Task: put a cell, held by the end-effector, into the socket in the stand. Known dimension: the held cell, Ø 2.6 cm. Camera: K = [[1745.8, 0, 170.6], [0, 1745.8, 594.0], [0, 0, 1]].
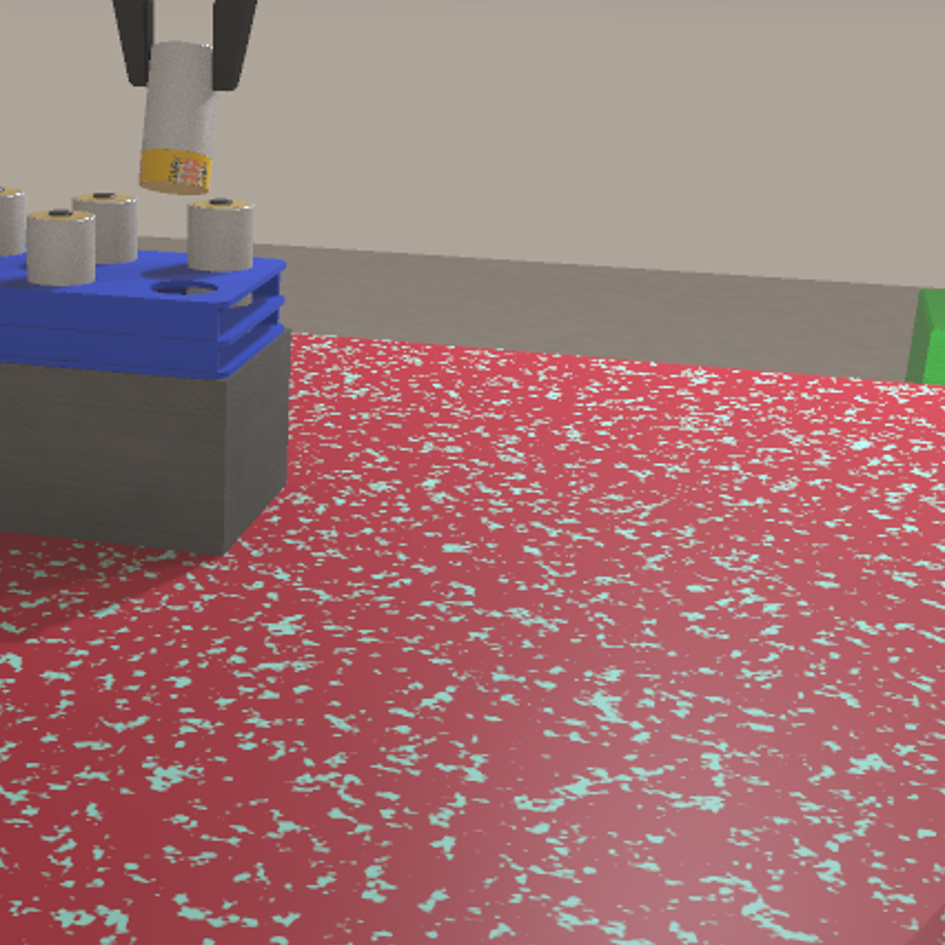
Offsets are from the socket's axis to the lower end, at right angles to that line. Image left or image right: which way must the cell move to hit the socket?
Image right
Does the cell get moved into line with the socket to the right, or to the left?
right
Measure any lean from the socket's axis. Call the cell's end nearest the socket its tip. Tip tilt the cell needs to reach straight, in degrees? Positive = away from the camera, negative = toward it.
+18°
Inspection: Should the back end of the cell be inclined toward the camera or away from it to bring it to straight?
The back end should be inclined 18° toward the camera.
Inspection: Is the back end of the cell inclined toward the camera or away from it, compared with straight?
The back end is inclined 18° away from the camera.
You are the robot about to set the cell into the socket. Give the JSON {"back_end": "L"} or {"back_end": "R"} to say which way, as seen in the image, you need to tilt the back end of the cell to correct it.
{"back_end": "L"}
